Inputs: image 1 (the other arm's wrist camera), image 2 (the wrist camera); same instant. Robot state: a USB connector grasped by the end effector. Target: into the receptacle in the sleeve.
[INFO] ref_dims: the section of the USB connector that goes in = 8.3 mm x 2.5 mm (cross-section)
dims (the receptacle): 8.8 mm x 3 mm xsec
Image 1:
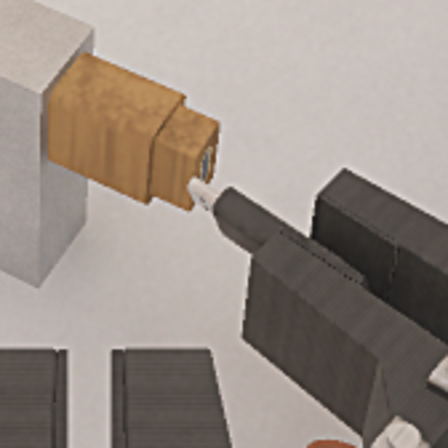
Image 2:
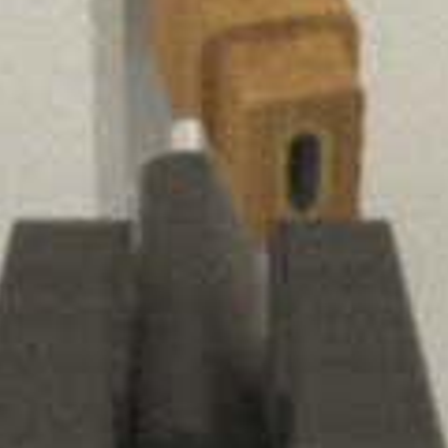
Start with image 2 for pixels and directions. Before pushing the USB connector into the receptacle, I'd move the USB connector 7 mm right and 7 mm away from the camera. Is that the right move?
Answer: No. Swing the USB connector's rear end 12° right and 5° away from the camera, pivoting on its tip. Roll it 22° clockwise, as seen from its rear end. Then make that move, and guide it straight in.
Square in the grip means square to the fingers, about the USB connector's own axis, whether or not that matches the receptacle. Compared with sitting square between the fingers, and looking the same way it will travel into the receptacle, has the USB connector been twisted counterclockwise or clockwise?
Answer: counterclockwise
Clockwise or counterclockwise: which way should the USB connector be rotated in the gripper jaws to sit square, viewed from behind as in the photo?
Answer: Clockwise
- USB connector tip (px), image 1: (194, 188)
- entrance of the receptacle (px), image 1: (204, 167)
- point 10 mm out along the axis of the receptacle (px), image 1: (254, 189)
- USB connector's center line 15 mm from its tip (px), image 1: (262, 234)
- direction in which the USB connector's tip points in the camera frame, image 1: [-0.74, -0.46, 0.49]
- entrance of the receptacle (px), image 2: (303, 173)
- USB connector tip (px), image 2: (201, 157)
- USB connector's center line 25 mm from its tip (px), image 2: (201, 387)
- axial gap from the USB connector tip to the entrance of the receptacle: 2 mm
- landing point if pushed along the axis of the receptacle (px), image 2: (195, 141)
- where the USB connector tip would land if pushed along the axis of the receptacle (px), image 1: (183, 184)
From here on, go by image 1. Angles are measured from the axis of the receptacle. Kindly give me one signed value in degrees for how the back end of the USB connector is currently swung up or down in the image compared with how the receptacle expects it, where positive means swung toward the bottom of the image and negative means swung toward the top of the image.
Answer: +9°
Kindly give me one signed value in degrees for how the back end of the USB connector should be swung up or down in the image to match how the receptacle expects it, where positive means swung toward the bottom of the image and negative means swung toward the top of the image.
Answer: -9°
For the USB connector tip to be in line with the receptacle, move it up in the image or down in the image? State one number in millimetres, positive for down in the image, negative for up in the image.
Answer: -4
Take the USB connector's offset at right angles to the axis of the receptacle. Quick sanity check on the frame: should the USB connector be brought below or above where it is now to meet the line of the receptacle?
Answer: Above
